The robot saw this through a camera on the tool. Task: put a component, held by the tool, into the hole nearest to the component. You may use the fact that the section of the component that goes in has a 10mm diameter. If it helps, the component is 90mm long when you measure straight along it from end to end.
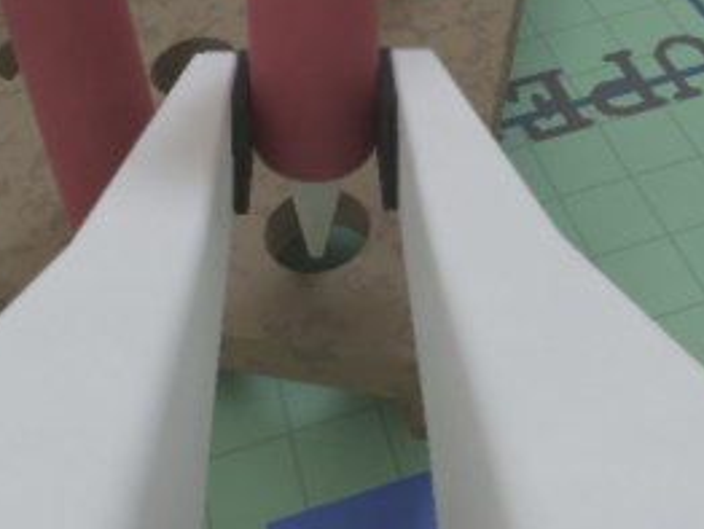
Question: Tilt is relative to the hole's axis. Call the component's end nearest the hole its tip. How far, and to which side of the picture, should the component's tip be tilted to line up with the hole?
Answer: 7° to the right
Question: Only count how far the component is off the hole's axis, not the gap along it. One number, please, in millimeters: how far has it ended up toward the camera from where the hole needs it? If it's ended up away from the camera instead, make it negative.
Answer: +4.2 mm
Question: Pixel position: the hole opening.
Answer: (316, 229)
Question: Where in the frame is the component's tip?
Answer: (316, 252)
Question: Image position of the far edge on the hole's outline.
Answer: (309, 189)
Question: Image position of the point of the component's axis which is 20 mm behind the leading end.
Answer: (315, 144)
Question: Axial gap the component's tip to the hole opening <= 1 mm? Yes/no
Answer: yes
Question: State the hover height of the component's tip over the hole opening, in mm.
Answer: 0.3
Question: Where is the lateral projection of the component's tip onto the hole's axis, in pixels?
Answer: (316, 227)
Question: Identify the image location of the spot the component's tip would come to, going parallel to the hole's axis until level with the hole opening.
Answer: (316, 253)
